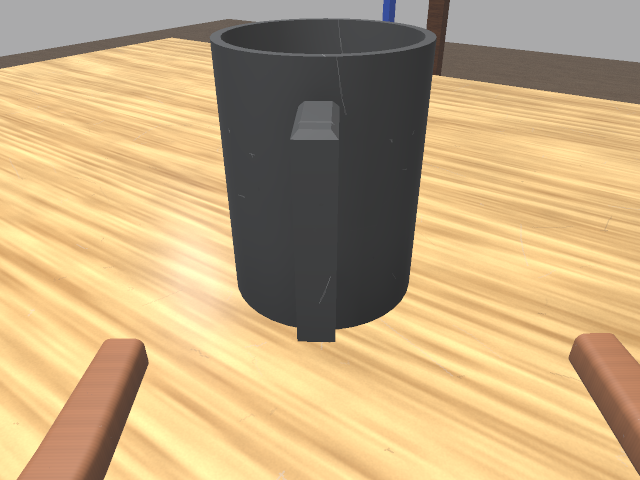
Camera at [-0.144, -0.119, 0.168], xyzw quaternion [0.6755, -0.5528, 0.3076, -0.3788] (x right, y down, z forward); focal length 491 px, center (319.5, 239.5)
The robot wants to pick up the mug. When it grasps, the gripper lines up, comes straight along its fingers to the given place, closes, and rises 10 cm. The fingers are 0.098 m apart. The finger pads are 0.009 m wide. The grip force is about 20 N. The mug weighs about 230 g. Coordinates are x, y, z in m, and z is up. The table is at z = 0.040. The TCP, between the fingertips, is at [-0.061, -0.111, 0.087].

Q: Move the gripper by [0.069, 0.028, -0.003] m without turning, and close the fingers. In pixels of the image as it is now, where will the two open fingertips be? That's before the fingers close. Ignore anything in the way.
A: [170, 212] and [441, 210]

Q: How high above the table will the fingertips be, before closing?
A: 0.044 m

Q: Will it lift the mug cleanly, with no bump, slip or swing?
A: Yes

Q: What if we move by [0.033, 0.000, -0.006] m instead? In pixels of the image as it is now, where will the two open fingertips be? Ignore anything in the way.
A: [206, 288] and [540, 284]

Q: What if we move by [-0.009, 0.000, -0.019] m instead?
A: [141, 440] and [559, 434]

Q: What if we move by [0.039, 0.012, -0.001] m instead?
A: [175, 259] and [499, 256]

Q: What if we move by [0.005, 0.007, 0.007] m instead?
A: [122, 312] and [542, 307]
